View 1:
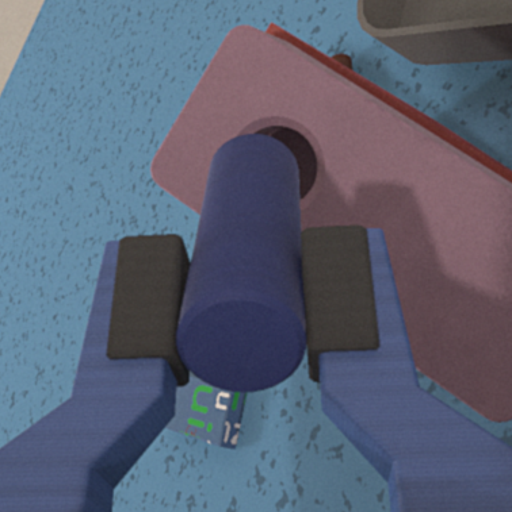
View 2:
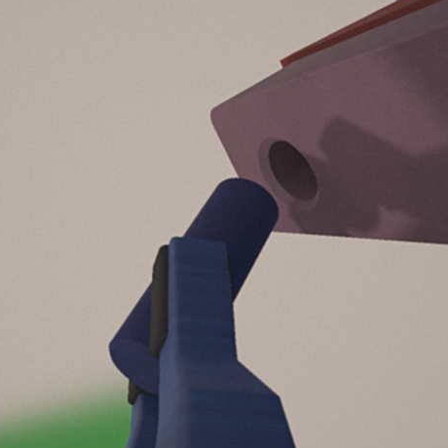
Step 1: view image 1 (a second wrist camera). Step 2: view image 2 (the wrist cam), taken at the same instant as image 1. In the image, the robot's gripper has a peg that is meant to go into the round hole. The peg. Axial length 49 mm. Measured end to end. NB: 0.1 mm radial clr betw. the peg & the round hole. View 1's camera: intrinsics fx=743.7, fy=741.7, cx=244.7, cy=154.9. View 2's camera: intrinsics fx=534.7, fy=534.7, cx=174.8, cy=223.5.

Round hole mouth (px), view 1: (274, 167)
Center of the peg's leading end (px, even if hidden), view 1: (254, 172)
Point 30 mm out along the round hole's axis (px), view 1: (230, 178)
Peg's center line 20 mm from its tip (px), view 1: (249, 228)
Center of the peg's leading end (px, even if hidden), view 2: (247, 203)
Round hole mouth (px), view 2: (286, 174)
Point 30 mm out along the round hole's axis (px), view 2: (190, 239)
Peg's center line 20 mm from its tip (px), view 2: (211, 261)
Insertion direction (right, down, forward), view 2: [0.79, -0.51, 0.33]
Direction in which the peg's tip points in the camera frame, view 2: [0.46, -0.65, 0.60]
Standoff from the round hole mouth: 12.8 mm
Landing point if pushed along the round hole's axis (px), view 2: (286, 177)
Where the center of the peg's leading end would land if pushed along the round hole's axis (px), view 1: (270, 167)
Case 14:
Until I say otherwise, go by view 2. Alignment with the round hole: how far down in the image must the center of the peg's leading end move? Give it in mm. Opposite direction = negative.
-0.4
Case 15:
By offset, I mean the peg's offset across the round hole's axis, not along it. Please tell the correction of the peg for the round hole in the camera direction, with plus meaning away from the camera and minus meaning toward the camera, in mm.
-0.7 mm
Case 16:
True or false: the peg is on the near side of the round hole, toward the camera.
False
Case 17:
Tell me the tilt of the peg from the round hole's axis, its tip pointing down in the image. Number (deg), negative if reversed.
-18
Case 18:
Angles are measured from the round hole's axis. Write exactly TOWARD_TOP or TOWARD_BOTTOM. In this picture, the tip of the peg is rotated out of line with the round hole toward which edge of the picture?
TOWARD_TOP
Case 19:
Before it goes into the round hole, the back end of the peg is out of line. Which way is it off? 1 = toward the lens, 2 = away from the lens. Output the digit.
1
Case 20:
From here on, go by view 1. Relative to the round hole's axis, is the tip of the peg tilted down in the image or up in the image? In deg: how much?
23° up
